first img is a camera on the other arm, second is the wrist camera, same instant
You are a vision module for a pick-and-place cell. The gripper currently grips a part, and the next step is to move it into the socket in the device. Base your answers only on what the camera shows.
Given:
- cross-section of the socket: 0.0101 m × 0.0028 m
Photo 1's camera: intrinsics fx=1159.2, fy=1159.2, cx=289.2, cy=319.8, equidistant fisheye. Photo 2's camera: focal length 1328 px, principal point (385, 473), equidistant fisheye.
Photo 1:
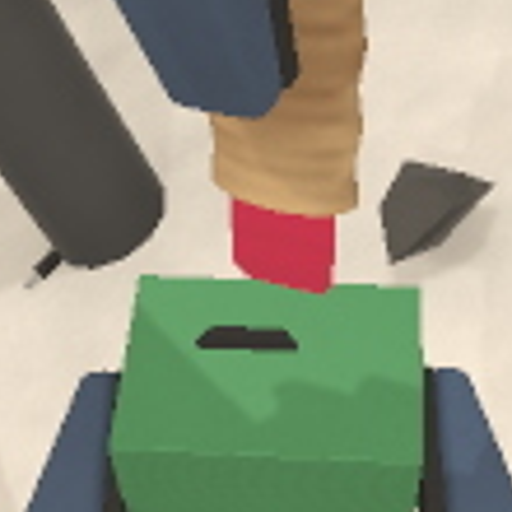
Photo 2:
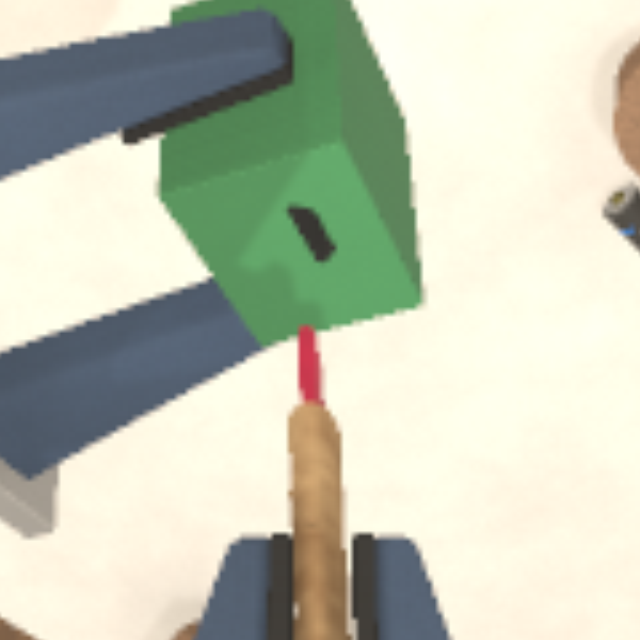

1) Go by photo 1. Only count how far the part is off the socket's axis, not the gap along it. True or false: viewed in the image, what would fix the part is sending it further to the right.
False
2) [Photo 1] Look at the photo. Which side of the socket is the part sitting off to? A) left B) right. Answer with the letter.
B
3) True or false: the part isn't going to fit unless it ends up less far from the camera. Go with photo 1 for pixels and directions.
False
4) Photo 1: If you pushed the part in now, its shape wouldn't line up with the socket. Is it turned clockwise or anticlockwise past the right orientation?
It's turned clockwise past it.
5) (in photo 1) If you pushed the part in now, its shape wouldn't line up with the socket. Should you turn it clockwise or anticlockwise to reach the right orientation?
Turn it anticlockwise.
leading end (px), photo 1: (285, 280)
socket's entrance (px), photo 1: (247, 338)
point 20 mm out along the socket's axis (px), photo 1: (238, 194)
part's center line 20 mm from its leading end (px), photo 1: (283, 109)
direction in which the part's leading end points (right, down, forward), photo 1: [0.01, 0.61, 0.79]
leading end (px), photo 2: (310, 343)
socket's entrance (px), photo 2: (313, 233)
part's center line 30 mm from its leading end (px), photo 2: (321, 600)
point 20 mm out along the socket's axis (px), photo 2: (319, 383)
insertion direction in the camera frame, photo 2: [-0.06, -0.85, 0.52]
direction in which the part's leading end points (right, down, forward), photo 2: [-0.06, -0.85, 0.52]
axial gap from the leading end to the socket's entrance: 11.7 mm
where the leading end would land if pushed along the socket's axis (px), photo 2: (307, 260)
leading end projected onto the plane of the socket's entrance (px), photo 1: (287, 358)
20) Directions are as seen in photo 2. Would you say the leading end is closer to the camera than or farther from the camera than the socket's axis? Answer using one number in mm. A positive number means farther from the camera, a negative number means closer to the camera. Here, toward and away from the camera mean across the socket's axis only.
4.5
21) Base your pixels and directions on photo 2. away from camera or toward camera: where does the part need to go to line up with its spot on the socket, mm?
toward camera, 4.5 mm
